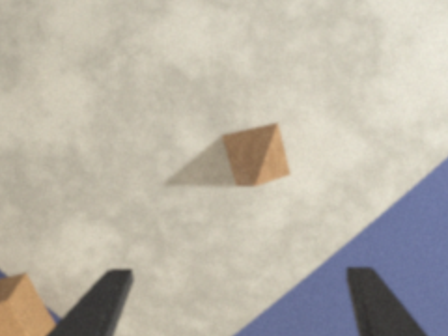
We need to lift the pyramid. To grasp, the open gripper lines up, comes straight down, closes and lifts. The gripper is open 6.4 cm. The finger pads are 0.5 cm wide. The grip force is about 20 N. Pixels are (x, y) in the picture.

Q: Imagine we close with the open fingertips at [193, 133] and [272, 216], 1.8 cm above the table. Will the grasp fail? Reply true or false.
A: true
